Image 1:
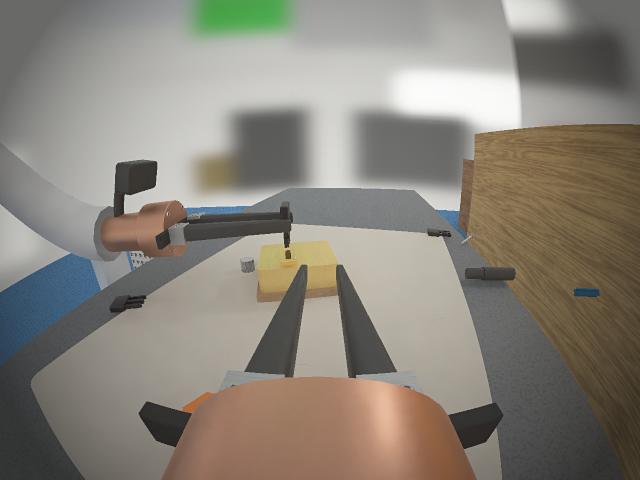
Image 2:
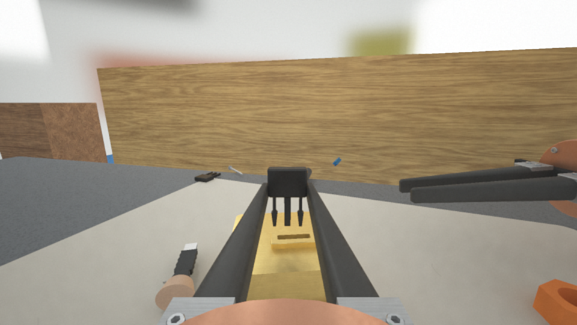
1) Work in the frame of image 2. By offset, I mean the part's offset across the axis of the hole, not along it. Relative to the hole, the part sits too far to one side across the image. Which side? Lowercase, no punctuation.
left

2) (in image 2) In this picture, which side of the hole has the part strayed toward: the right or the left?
It has strayed toward the left.

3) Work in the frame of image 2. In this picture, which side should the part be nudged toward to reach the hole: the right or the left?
It should be nudged toward the right.

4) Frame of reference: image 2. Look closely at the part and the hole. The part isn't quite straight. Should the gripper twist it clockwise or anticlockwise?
anticlockwise

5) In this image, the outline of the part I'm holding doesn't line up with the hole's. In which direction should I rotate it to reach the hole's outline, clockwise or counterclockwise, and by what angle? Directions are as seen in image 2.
Counterclockwise, 5°.
